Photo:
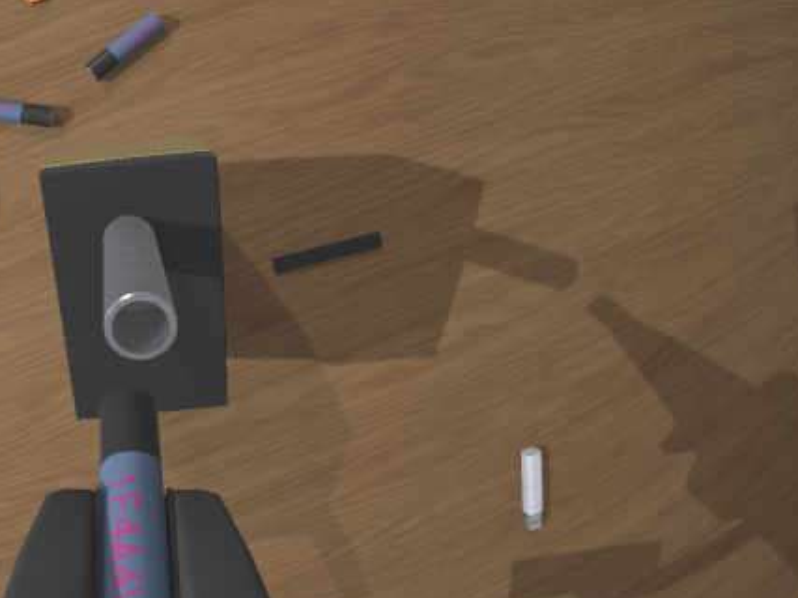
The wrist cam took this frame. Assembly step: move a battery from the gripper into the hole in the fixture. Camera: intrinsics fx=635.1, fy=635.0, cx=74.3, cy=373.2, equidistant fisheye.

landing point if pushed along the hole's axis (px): (125, 358)
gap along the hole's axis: 1.94 cm
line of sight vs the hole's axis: 24.8°
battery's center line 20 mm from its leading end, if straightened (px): (132, 473)
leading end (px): (128, 407)
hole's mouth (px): (140, 327)
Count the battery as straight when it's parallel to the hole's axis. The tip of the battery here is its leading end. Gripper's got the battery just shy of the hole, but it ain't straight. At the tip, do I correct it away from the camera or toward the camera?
Away
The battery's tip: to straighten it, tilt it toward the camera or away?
Away, by 17.0°.
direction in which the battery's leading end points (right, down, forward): [0.02, -0.72, 0.70]
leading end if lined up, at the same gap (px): (146, 372)
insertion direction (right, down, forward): [0.04, -0.48, 0.88]
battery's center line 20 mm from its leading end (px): (132, 498)
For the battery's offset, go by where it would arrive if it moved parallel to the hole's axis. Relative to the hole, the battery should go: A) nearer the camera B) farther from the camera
A
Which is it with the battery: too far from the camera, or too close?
Too far from the camera, 6.8 mm.
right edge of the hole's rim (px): (169, 325)
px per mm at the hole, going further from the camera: 4.4
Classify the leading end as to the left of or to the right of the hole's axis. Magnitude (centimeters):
0.38 cm left
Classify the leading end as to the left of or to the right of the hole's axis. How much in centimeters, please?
0.38 cm left
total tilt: 17.0°
